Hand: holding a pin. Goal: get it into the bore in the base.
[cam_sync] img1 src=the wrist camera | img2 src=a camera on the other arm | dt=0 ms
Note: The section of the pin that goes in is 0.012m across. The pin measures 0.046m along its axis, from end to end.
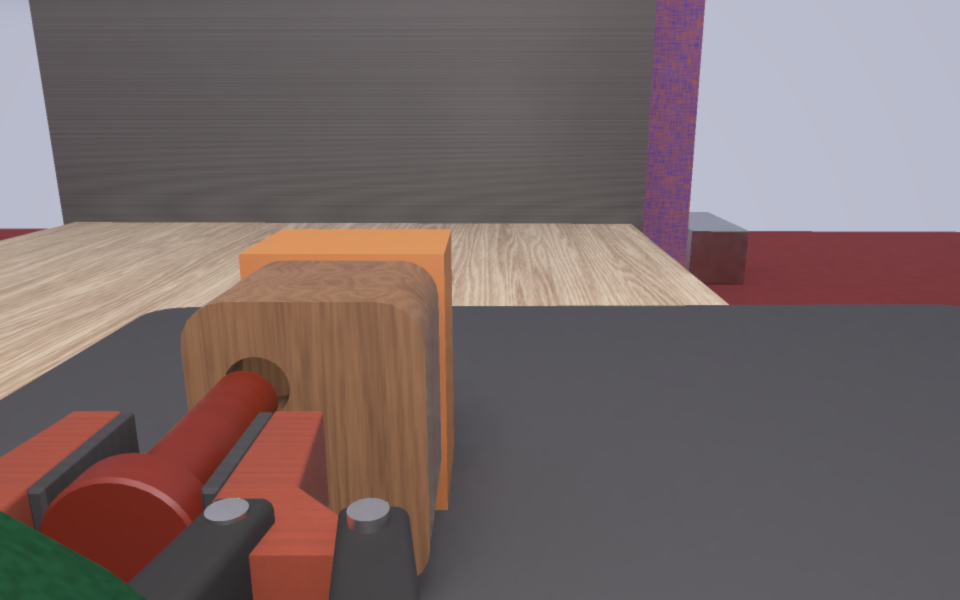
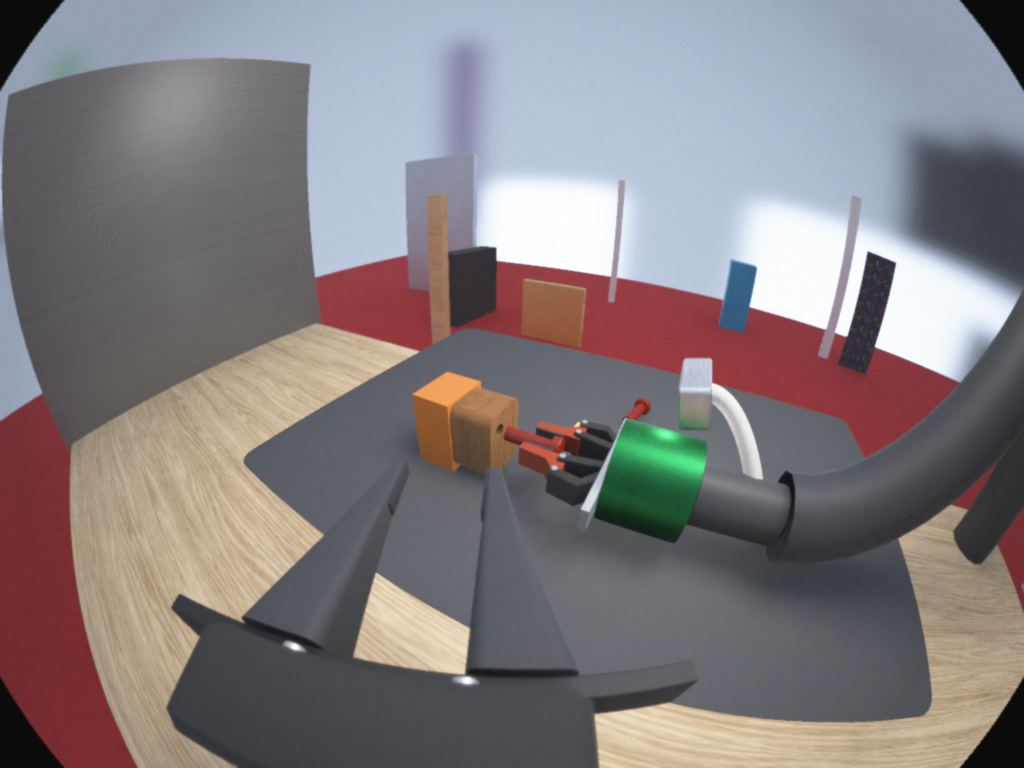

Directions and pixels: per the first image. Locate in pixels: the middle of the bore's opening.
(256, 388)
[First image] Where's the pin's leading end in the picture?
(245, 401)
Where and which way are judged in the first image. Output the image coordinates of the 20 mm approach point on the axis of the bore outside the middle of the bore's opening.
(218, 434)
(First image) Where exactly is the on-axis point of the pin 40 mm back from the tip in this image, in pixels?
(141, 525)
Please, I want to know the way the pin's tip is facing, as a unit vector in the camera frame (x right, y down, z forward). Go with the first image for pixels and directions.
[0.00, -0.26, 0.97]
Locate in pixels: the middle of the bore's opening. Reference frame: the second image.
(499, 431)
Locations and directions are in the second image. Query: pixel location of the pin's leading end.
(507, 433)
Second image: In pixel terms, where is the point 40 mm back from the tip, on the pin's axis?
(553, 448)
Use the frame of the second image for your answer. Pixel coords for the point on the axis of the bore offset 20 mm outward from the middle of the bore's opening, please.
(521, 438)
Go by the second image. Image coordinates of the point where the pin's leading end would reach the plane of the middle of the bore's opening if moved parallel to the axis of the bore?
(499, 430)
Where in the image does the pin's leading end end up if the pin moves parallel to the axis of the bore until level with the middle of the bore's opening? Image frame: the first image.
(257, 386)
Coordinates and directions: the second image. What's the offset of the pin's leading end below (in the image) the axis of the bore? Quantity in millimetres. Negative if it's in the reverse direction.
-0.4
